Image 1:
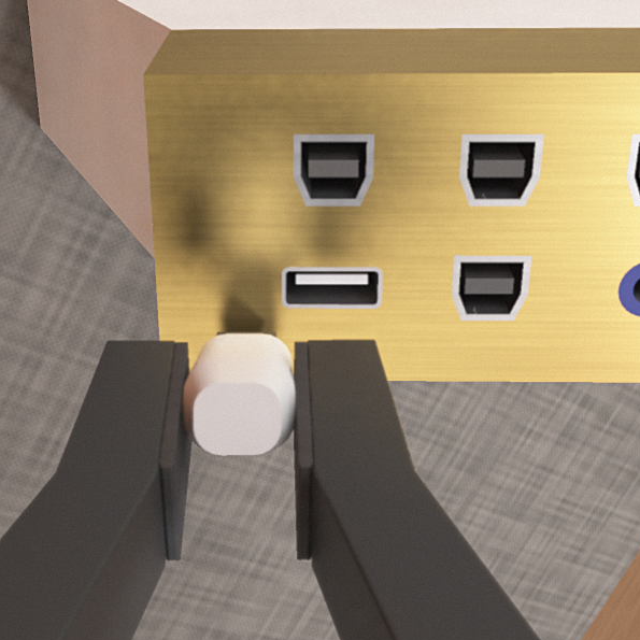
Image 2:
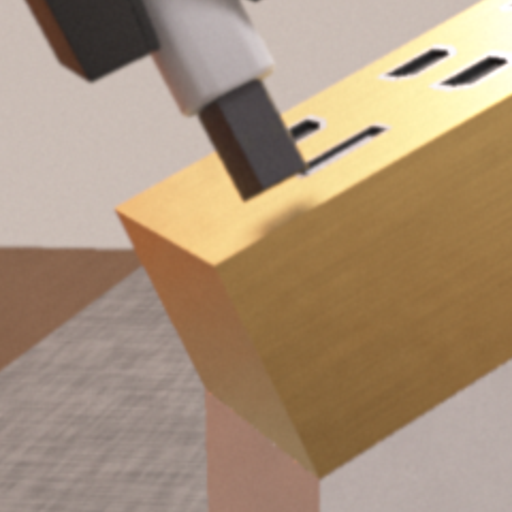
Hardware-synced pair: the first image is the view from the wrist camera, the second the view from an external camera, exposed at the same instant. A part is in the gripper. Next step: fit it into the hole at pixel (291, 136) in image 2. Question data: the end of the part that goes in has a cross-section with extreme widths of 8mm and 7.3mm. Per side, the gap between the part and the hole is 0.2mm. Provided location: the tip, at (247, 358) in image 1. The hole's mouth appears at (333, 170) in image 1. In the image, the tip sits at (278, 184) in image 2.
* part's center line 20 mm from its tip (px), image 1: (242, 384)
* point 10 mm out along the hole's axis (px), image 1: (335, 195)
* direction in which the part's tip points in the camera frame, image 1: [0.00, -0.12, 0.99]
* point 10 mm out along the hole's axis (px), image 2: (260, 70)
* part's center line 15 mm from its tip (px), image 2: (218, 71)
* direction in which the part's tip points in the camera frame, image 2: [0.47, 0.88, -0.02]
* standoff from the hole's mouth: 3.0 mm
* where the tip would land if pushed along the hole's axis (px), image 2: (289, 206)
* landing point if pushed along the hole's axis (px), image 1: (248, 348)
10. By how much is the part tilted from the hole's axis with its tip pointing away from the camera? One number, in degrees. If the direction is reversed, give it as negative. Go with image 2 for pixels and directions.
-18
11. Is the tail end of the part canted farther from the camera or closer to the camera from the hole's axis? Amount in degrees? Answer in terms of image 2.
18° farther
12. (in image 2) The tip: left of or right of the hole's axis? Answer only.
left
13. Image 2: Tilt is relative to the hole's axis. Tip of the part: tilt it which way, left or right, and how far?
3° to the left
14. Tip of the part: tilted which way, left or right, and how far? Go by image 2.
3° to the right
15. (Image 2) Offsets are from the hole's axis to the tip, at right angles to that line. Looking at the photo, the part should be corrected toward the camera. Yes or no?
No
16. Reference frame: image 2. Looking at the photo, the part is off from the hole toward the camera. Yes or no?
Yes
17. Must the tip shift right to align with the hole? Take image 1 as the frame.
yes
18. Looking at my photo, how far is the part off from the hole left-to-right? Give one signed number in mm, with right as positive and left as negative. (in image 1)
-10.2 mm
